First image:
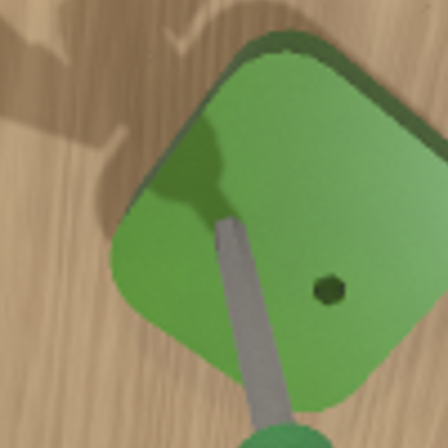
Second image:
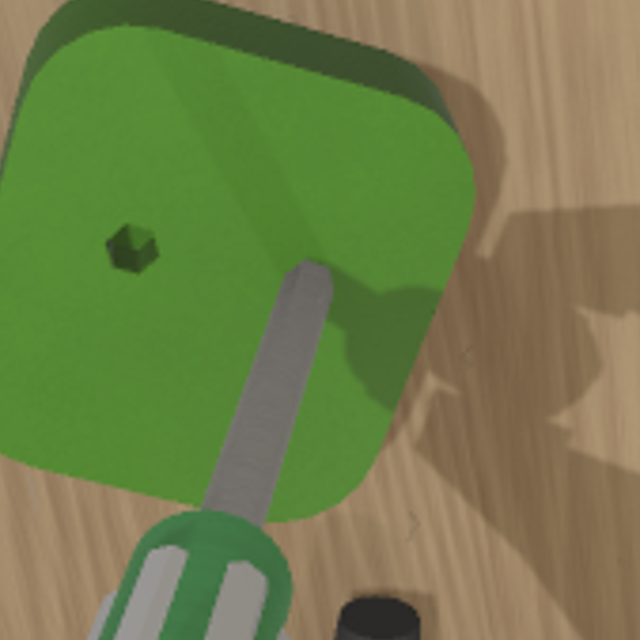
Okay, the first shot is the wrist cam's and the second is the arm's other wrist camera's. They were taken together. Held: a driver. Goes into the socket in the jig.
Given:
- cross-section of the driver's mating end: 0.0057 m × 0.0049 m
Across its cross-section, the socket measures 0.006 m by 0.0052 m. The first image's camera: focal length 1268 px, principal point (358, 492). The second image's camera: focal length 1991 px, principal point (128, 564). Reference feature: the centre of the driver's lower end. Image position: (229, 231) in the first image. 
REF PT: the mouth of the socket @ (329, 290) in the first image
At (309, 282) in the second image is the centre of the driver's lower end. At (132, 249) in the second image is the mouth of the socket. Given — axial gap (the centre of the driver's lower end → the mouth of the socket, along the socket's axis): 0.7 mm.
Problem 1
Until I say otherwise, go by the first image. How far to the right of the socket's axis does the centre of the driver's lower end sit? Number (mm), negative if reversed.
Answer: -17.9
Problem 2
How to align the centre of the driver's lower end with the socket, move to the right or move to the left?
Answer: Right
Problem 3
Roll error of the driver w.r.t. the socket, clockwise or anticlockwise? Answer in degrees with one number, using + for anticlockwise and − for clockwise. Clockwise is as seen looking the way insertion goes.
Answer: 0
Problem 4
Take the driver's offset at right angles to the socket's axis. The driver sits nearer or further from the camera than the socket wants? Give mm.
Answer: Nearer, 8.3 mm.
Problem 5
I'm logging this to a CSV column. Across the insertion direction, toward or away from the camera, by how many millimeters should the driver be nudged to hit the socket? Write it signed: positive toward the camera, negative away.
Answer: -8.3
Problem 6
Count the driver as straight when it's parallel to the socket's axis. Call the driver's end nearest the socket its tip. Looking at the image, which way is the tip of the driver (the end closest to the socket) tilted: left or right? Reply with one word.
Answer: left
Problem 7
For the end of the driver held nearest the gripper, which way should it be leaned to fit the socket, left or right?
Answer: left
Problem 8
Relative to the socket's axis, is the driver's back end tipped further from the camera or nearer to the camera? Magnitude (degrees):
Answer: 5° further
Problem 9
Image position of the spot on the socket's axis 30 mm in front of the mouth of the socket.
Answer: (326, 369)
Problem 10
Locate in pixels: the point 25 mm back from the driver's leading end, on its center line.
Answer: (246, 306)
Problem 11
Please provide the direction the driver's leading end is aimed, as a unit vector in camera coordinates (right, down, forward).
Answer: [-0.18, -0.61, 0.77]
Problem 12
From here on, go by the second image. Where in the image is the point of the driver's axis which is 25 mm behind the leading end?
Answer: (278, 376)
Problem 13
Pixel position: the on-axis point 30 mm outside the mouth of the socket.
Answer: (134, 374)
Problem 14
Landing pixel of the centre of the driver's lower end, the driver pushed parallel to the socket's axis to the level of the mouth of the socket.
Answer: (309, 279)
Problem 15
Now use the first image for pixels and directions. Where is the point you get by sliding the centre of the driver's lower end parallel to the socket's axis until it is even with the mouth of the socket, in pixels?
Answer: (229, 229)
